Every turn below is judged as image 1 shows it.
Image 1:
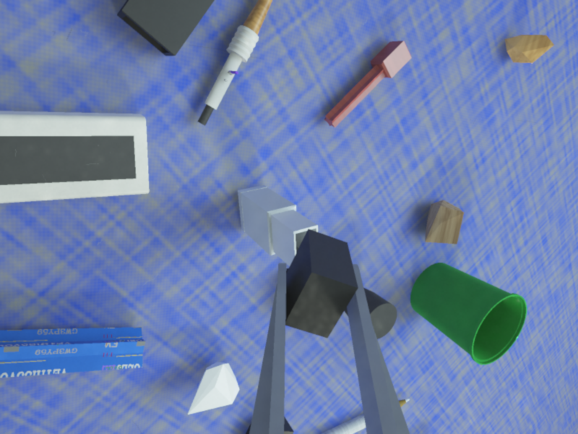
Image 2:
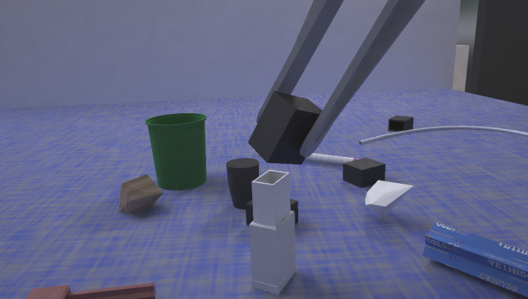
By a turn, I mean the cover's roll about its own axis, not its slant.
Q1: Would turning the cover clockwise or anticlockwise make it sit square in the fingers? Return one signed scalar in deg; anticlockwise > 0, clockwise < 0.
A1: 21
